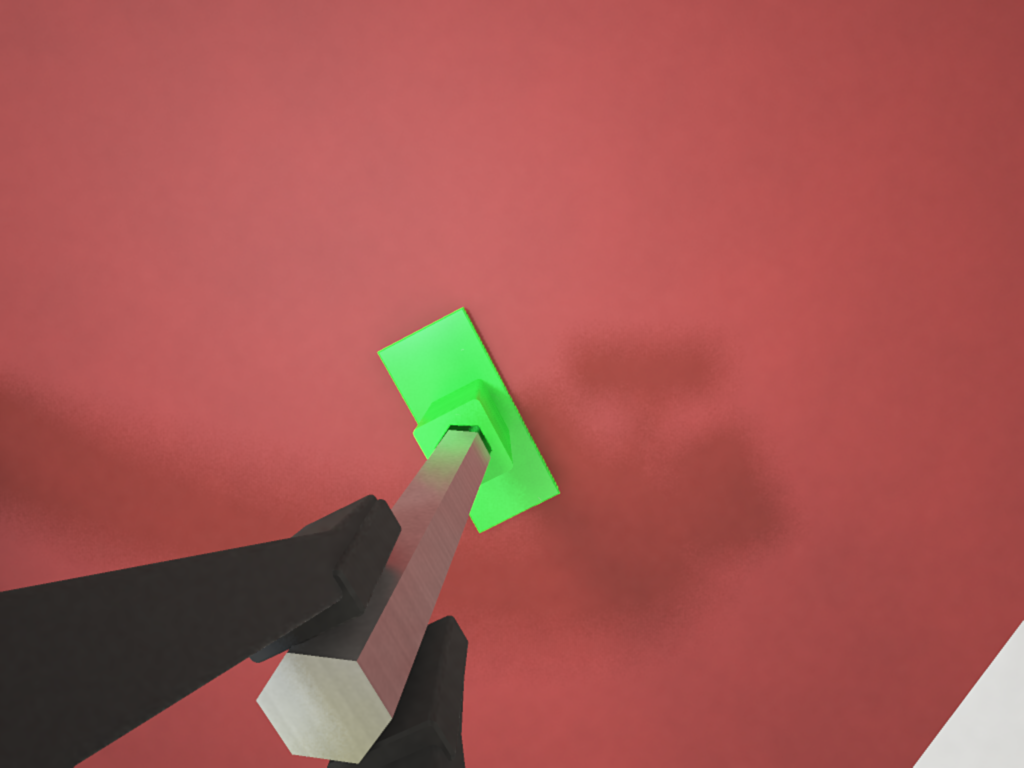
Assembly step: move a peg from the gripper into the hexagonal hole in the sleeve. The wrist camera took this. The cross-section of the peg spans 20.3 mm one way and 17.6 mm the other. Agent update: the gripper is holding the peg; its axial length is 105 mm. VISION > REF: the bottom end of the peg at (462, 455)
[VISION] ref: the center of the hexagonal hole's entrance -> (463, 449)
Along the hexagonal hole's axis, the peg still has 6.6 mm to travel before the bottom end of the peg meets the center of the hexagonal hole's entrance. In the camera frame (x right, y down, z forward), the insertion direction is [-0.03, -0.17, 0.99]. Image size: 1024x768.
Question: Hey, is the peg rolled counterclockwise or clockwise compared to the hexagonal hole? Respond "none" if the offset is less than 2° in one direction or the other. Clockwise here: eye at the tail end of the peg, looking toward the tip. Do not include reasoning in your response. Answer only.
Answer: none

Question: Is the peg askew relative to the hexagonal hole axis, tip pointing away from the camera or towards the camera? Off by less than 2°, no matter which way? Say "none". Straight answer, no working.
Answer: Towards

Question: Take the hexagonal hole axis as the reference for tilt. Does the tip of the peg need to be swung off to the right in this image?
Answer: No.

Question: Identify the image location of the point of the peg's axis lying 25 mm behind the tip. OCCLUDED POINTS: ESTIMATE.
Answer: (446, 483)

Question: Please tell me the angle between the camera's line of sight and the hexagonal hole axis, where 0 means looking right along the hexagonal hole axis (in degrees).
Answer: 17

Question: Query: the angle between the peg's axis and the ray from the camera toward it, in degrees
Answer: 23

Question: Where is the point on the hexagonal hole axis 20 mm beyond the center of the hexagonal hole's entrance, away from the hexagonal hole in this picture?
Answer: (459, 467)

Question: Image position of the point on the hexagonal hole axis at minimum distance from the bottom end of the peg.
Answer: (462, 455)

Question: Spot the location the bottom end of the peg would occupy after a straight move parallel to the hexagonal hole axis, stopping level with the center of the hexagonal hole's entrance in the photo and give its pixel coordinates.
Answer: (463, 449)
